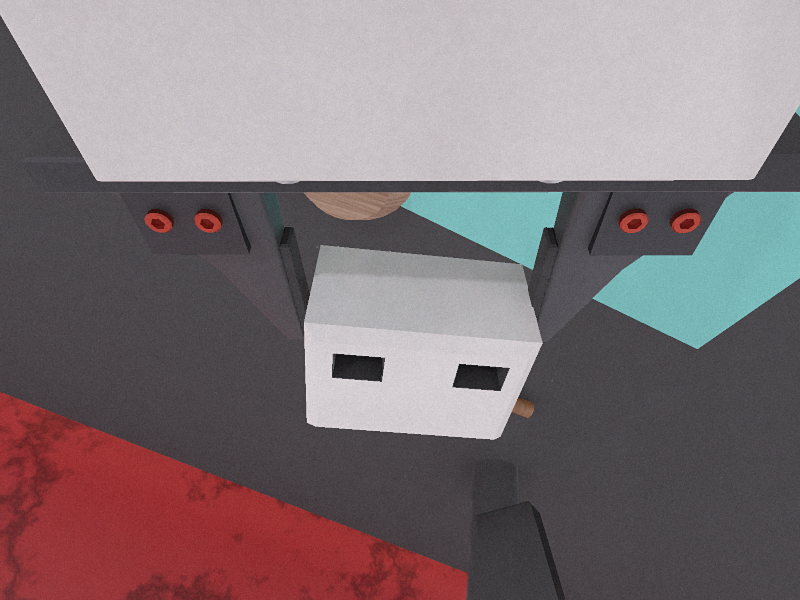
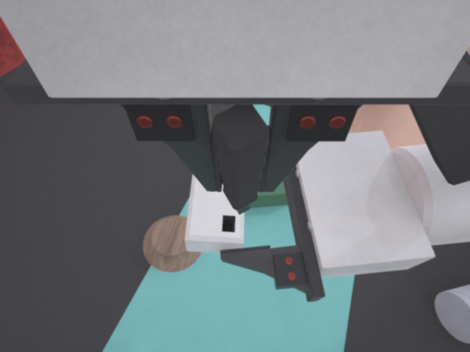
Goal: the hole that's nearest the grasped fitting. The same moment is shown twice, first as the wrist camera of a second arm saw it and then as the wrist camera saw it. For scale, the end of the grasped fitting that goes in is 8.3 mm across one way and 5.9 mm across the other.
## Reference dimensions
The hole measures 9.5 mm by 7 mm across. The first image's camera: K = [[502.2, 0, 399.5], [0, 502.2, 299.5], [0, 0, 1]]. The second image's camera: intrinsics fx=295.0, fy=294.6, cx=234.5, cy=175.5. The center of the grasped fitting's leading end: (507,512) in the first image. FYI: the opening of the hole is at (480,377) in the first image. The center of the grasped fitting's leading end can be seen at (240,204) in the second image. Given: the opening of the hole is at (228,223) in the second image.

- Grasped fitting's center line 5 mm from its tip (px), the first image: (516,549)

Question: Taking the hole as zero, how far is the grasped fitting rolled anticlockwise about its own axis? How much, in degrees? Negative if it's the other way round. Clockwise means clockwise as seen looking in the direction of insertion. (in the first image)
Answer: 32

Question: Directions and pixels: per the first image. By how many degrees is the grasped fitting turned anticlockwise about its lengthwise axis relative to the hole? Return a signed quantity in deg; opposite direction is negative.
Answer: 32
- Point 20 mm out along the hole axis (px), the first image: (493,475)

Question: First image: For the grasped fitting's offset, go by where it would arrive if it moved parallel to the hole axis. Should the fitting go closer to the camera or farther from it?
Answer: Farther
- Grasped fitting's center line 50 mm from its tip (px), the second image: (240,163)

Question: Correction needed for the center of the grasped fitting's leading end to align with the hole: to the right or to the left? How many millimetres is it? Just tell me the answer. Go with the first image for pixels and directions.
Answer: Left, 1.4 mm

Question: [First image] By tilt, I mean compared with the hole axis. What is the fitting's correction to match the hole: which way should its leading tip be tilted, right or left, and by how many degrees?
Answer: Right, 7 degrees

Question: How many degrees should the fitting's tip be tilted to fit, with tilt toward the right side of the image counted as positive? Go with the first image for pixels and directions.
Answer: 7°
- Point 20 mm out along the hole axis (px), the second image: (231,209)
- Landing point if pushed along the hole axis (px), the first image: (486,366)

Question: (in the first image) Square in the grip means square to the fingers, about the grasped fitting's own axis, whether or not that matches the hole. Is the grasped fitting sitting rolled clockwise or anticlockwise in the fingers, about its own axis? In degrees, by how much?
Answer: Anticlockwise, 30°
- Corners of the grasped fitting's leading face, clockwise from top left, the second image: (230,200), (241,195), (249,209), (239,214)
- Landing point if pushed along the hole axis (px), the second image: (235,224)

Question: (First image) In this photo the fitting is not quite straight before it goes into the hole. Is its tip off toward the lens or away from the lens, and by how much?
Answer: Toward the lens, 8°

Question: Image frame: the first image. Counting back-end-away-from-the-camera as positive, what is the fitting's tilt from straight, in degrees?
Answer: 8 degrees

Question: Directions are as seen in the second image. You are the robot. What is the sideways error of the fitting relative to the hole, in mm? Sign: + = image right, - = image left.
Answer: +3.5 mm

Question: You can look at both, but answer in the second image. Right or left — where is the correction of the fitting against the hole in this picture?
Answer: Left
